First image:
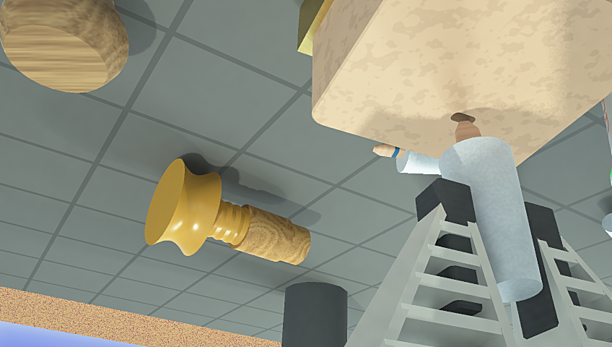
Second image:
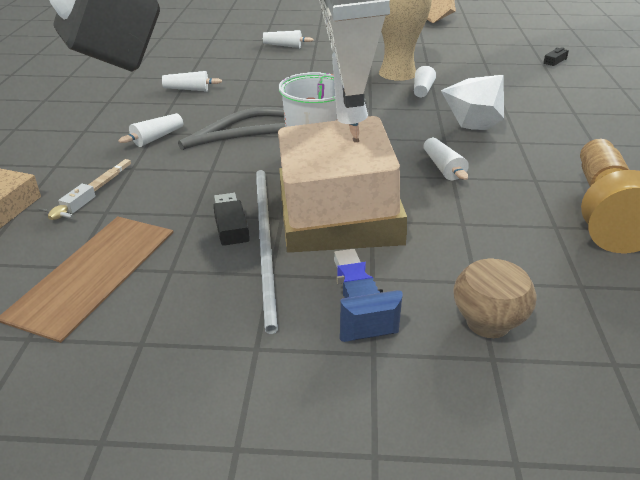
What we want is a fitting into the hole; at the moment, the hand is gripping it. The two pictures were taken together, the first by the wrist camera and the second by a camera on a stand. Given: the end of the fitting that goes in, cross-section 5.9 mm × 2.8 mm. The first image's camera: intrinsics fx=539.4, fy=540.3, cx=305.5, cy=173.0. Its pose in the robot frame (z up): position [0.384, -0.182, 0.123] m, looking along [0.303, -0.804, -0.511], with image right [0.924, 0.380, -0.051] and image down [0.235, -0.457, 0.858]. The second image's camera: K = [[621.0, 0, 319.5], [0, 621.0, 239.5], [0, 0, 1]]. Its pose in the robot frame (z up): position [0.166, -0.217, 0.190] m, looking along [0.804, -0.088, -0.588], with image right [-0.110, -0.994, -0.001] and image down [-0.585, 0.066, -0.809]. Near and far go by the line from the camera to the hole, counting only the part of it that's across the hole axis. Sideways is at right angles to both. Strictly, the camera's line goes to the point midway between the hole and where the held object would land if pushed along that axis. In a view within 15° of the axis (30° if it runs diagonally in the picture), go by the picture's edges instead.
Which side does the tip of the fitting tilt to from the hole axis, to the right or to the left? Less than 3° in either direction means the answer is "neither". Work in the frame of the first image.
Left

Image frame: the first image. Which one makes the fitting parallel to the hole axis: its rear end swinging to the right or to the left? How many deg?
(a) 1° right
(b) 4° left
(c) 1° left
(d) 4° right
b

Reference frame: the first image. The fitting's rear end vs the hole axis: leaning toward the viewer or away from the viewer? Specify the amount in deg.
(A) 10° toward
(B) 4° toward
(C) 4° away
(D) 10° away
B

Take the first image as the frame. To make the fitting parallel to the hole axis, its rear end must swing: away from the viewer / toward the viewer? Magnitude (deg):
4° away

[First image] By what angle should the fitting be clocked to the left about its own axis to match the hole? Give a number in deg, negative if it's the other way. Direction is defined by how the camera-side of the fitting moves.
-32

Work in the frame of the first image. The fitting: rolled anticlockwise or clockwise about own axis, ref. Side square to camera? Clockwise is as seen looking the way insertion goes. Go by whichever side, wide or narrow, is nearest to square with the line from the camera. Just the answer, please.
Clockwise

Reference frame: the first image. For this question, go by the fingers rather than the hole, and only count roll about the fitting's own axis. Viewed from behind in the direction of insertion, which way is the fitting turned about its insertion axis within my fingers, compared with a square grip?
Anticlockwise

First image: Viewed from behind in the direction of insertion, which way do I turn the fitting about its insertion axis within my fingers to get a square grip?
Clockwise
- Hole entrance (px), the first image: (463, 118)
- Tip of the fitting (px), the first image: (463, 122)
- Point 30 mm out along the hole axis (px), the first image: (484, 224)
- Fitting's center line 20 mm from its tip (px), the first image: (483, 186)
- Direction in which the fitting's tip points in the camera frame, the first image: [-0.02, -0.76, 0.64]
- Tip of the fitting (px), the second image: (355, 137)
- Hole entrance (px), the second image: (355, 139)
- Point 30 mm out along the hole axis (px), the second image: (352, 85)
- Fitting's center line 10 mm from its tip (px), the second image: (353, 120)
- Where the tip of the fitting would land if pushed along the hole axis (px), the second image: (355, 139)
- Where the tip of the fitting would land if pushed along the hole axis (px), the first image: (463, 118)

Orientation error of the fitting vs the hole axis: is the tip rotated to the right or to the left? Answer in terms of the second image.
Right

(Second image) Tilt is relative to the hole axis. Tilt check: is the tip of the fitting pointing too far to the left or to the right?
right
